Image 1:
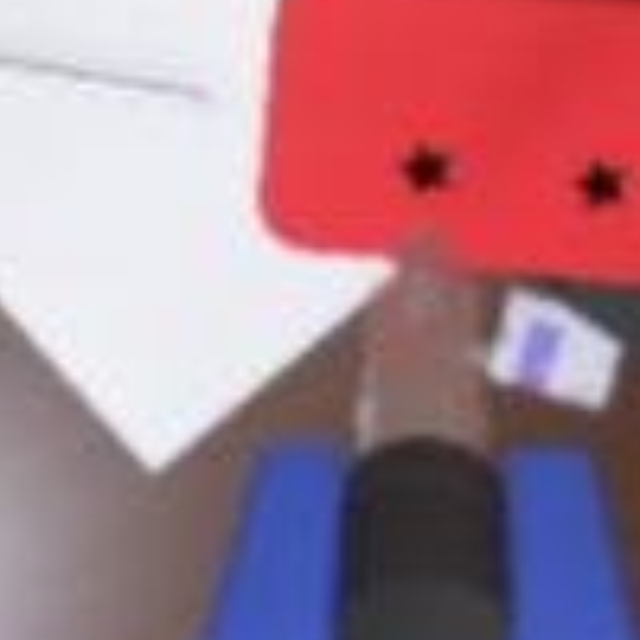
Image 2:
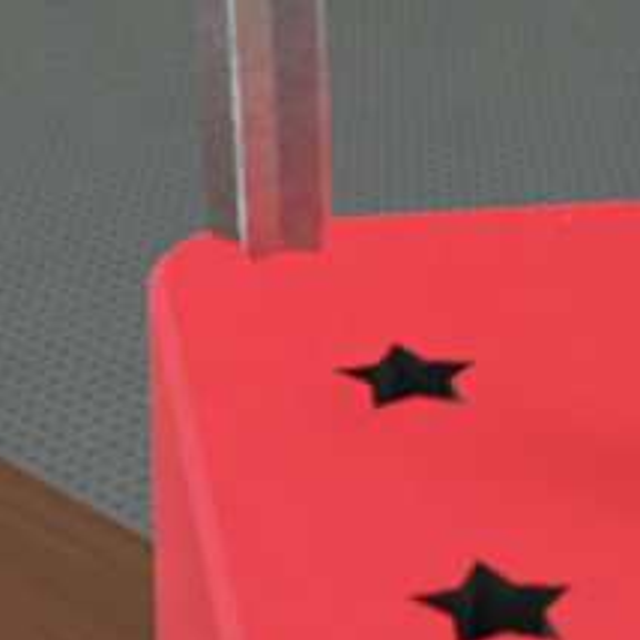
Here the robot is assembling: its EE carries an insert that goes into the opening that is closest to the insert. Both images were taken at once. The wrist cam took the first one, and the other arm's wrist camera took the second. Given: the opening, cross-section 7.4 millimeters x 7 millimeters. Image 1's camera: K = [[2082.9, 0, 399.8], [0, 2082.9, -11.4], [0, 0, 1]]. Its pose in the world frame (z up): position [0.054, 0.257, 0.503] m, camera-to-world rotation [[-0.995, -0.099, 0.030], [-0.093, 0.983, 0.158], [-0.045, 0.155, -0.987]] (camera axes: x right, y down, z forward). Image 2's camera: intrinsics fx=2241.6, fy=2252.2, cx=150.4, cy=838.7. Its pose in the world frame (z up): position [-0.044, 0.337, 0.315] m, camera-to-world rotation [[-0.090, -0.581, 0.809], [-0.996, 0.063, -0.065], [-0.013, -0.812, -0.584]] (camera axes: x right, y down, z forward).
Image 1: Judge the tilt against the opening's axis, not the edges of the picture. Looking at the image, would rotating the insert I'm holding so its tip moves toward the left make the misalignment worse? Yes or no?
No

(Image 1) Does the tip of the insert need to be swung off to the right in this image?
No.

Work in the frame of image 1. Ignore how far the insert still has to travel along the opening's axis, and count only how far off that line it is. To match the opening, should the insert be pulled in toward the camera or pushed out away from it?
Pulled in

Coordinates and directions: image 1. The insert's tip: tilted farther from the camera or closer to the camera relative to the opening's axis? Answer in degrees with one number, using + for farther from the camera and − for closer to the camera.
-3

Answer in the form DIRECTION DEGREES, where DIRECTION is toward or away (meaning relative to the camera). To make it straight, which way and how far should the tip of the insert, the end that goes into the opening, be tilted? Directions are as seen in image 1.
away 3

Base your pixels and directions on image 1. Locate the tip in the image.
[422, 244]

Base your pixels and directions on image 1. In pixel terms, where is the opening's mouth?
[426, 169]

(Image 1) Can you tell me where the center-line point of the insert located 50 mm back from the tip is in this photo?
[422, 437]

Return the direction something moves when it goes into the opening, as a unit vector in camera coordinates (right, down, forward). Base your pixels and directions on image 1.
[-0.01, -0.17, 0.98]

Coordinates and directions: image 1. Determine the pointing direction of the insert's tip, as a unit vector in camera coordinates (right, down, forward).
[0.01, -0.22, 0.97]

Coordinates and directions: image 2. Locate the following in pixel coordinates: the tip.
[274, 238]

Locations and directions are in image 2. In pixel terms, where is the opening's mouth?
[408, 376]

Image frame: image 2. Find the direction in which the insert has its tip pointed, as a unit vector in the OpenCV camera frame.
[0.08, 0.78, 0.62]

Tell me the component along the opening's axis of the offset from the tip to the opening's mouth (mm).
7.6 mm

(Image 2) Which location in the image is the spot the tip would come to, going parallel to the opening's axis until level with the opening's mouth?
[272, 385]

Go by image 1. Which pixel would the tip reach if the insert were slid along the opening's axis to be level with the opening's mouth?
[420, 225]

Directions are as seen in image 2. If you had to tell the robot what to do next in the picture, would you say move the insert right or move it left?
I'd say move it right.

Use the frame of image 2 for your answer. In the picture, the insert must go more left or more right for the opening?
More right

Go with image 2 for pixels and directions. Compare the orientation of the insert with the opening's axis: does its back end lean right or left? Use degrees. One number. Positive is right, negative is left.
-3

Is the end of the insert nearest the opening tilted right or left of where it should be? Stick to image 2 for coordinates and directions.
right
